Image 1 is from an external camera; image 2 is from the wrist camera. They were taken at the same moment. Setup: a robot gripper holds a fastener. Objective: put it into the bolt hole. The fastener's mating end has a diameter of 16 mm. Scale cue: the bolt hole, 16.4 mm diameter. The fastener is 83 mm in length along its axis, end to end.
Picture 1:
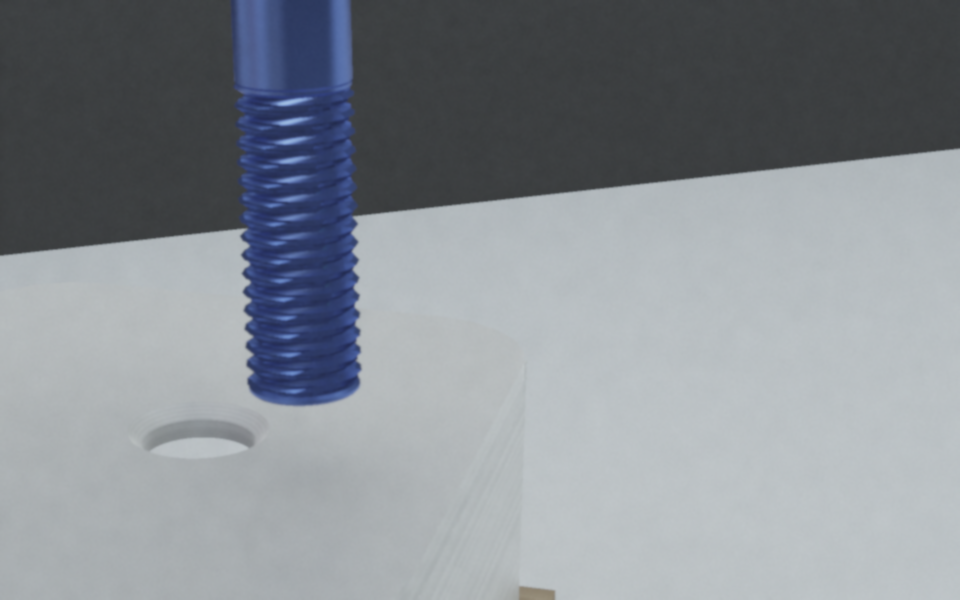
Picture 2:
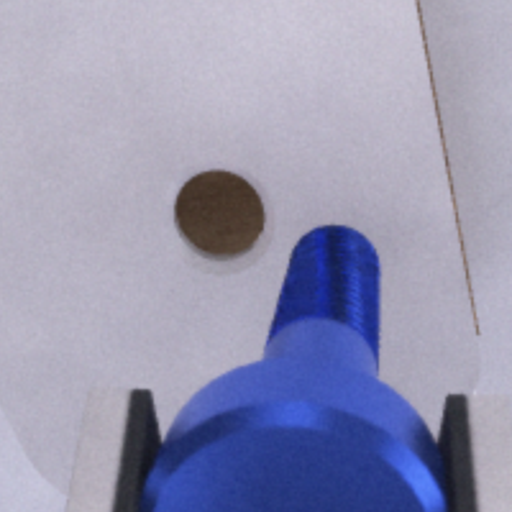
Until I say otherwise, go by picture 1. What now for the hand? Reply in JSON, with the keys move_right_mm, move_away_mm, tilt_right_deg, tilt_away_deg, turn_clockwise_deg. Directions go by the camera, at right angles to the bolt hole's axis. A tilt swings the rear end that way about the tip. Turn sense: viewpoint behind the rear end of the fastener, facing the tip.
{"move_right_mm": -15.0, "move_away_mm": 15.0, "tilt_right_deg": 2, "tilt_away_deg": -4, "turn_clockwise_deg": 0}
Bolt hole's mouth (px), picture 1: (198, 429)
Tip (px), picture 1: (304, 388)
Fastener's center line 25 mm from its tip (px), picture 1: (298, 211)
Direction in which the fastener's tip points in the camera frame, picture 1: [0.01, 0.96, 0.29]
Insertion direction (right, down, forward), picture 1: [-0.02, 0.94, 0.34]
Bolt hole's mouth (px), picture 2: (218, 220)
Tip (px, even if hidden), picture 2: (334, 269)
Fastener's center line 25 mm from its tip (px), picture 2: (326, 324)
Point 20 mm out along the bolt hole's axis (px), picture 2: (206, 260)
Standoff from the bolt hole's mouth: 12.3 mm
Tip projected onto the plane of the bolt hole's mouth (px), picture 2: (334, 244)
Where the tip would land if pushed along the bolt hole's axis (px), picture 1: (305, 470)
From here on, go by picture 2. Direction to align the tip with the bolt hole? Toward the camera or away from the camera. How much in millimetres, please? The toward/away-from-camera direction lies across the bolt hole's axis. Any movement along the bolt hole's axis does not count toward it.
Toward, 1.2 mm
